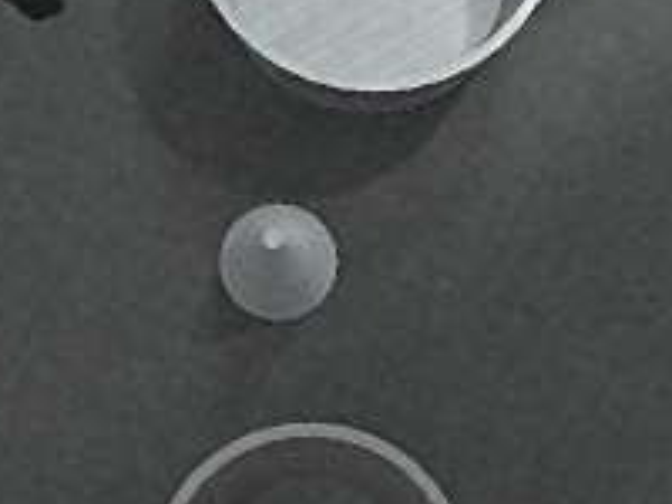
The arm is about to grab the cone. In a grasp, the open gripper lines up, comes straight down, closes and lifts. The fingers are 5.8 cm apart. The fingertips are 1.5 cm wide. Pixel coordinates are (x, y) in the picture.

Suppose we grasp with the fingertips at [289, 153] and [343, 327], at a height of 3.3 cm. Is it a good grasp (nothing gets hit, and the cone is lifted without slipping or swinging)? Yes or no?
No
